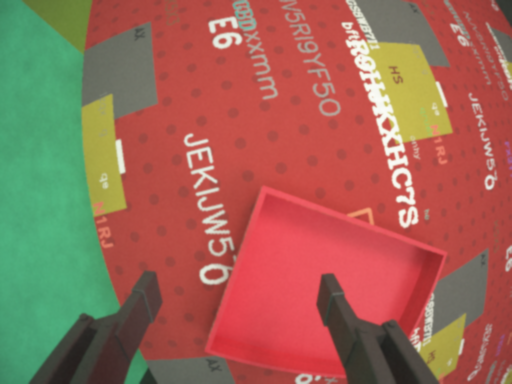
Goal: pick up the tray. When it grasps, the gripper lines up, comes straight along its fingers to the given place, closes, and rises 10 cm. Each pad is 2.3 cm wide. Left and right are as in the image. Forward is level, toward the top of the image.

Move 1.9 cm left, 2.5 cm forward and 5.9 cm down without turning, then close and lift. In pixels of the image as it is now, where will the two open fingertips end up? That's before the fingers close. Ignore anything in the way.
[161, 233] and [276, 235]

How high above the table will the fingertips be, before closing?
1.5 cm

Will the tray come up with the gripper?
Yes.

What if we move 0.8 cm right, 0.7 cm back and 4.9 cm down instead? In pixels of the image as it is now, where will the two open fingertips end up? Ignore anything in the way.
[190, 274] and [310, 274]
